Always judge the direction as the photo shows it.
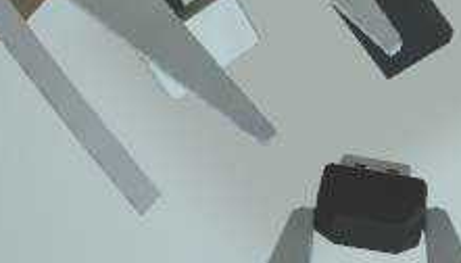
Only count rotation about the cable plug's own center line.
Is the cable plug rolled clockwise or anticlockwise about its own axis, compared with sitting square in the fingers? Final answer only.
Clockwise
